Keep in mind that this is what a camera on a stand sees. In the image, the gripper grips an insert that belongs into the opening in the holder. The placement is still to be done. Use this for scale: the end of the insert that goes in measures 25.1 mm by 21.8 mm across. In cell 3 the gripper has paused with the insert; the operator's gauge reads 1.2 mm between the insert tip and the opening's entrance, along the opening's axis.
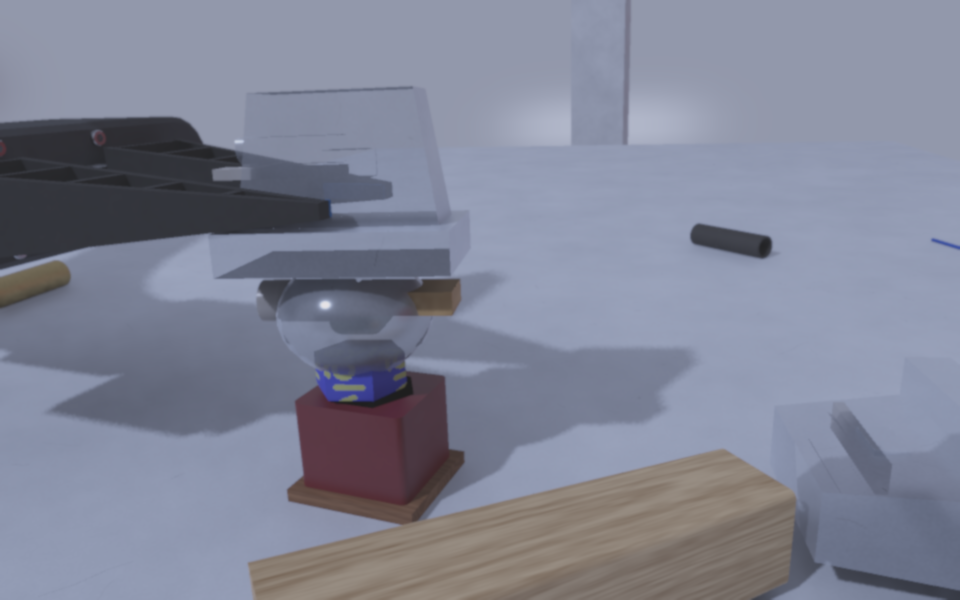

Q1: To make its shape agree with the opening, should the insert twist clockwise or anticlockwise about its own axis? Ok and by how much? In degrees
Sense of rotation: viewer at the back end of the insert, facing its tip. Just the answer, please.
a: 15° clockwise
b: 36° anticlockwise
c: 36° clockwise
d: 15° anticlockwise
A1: a

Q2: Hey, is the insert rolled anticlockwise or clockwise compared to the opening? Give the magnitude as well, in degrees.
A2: 15° anticlockwise

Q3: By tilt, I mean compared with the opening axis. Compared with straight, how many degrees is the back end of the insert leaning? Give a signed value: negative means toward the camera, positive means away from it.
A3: +3°

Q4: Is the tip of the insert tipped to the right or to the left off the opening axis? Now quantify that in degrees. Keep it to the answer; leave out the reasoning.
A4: 1° left

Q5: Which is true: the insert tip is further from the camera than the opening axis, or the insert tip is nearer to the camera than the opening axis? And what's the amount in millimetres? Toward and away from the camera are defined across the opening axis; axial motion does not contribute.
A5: 0.6 mm nearer

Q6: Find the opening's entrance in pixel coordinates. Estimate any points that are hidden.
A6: (372,388)

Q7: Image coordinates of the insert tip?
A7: (361,386)

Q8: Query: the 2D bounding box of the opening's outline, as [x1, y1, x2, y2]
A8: [330, 372, 413, 407]

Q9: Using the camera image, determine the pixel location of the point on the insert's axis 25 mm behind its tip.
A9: (354,297)

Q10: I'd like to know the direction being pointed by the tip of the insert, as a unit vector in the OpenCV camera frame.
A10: [0.04, 0.97, 0.24]

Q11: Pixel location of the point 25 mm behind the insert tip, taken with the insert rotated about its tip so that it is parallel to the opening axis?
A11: (353,298)

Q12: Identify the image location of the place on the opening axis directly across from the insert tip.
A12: (371,384)

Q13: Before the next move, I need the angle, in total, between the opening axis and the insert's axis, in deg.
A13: 3

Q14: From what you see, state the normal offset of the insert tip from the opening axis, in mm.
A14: 2.9
